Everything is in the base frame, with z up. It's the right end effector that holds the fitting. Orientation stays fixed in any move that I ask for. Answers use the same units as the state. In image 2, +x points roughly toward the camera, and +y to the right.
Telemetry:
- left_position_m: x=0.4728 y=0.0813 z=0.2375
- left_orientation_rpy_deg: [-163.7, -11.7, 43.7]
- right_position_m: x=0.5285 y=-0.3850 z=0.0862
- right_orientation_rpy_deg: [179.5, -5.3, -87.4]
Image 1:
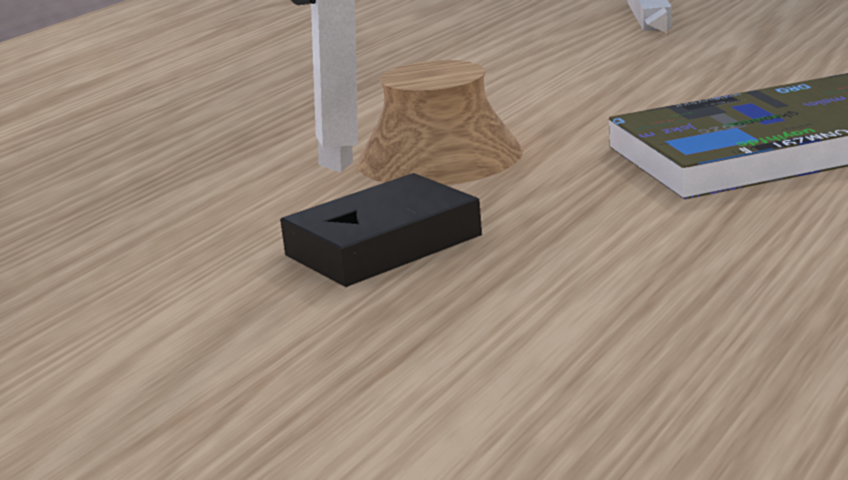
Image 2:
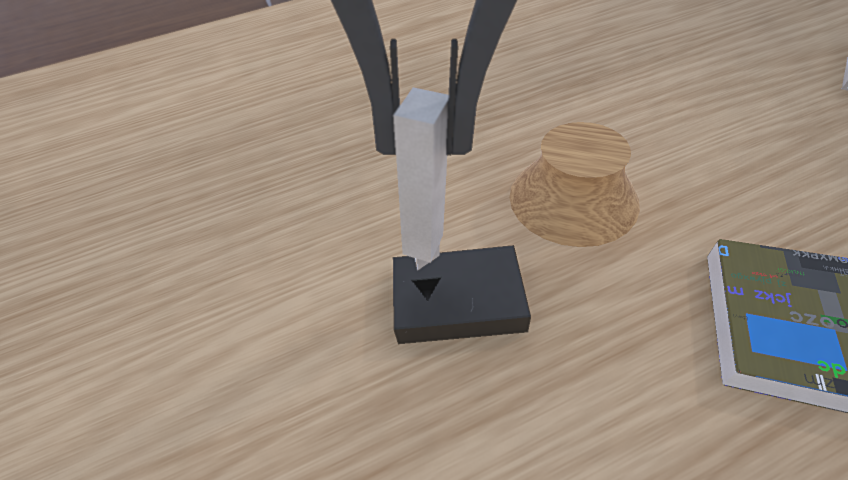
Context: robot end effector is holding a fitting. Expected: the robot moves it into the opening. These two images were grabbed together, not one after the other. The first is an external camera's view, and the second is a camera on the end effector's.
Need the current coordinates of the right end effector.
x=0.5285 y=-0.3850 z=0.0862
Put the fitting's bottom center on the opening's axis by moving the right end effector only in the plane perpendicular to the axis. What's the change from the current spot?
x=0.0018 y=0.0000 z=0.0000
